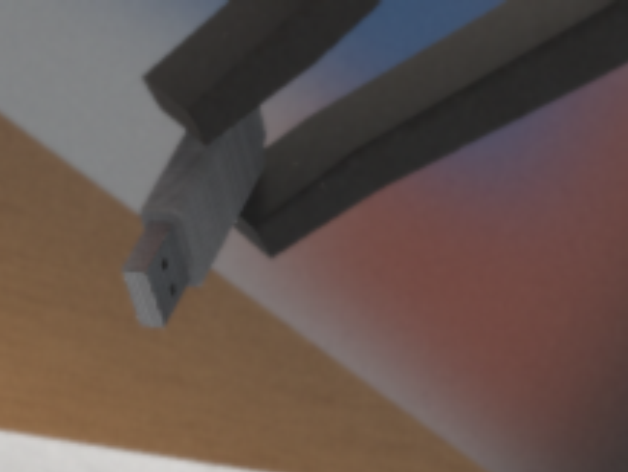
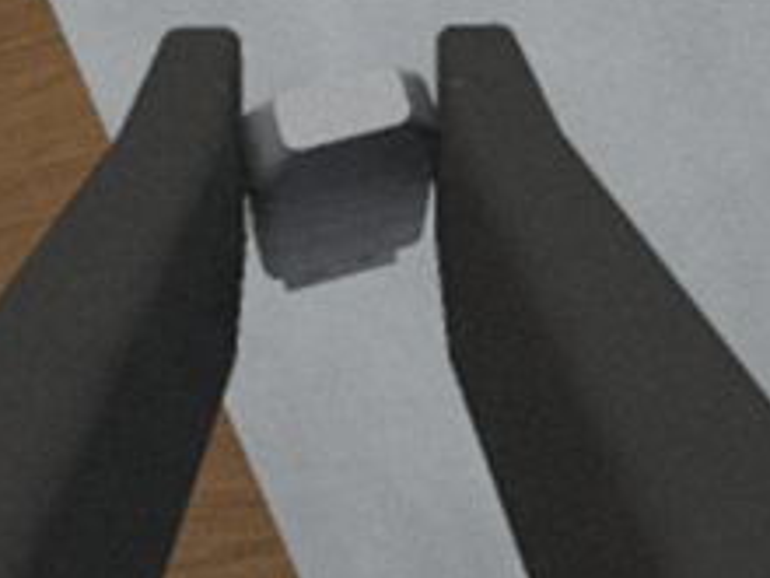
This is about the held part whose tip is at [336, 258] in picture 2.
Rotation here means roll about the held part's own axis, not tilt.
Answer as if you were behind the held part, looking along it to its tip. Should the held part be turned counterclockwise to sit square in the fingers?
No

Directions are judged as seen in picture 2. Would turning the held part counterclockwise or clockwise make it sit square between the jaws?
Clockwise

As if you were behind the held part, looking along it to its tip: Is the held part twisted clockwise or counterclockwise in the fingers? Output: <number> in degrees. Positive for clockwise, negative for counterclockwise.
-15

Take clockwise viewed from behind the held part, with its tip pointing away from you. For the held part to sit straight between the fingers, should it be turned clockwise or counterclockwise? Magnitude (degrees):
15 degrees clockwise
